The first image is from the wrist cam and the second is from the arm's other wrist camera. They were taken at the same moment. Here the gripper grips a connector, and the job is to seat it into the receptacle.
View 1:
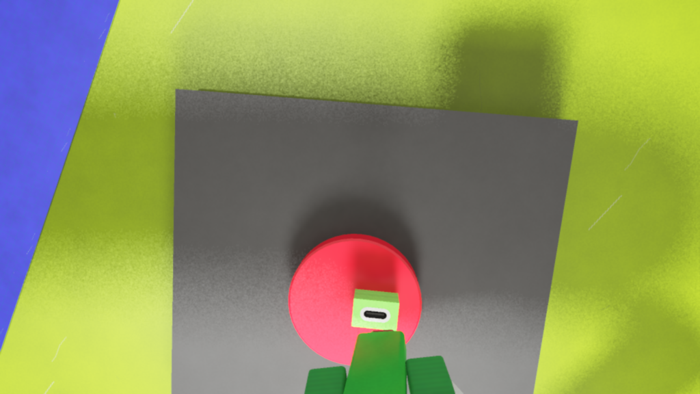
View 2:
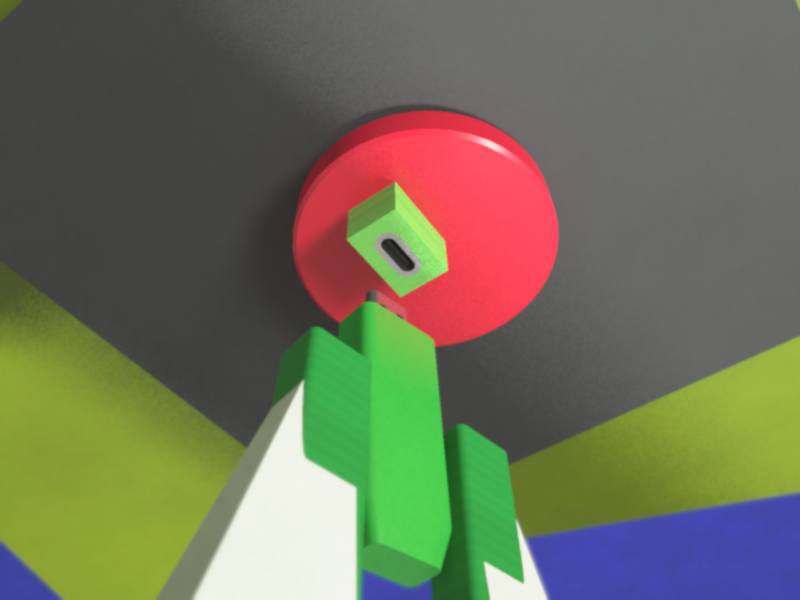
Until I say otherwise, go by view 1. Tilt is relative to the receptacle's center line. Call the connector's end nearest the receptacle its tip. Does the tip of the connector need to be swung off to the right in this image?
No.
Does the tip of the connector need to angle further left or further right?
Further left
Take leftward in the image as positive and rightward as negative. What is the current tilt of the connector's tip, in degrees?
-3°
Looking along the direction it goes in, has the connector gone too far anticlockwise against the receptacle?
Yes
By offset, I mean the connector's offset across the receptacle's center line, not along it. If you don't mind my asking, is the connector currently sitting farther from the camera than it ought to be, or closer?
closer
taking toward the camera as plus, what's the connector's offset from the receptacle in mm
+1 mm
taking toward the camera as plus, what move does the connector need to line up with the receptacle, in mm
-1 mm
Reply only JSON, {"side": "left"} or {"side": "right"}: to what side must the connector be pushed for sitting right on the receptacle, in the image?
{"side": "left"}
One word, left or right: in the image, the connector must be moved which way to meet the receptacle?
left
